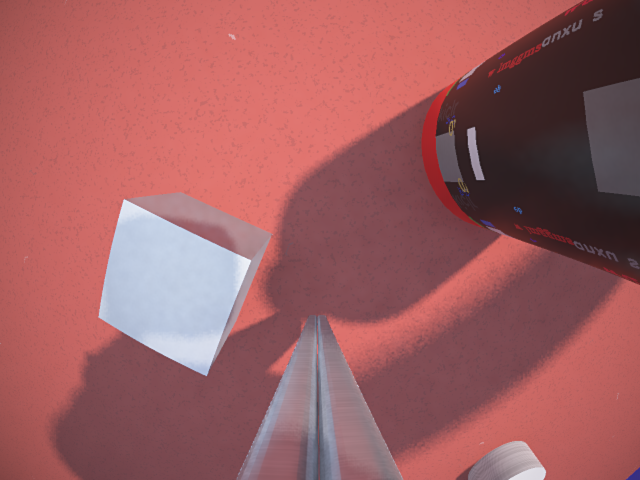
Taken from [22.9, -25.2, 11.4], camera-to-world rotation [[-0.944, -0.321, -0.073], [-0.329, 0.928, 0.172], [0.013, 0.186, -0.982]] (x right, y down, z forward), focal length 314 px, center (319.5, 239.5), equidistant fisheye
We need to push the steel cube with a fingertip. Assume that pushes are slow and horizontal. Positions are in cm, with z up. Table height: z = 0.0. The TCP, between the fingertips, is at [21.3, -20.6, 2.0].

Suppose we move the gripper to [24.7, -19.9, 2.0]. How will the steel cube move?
It slides, and turns clockwise by about 20° (seen from above).

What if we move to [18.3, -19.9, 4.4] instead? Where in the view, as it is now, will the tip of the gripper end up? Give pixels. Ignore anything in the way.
[405, 412]
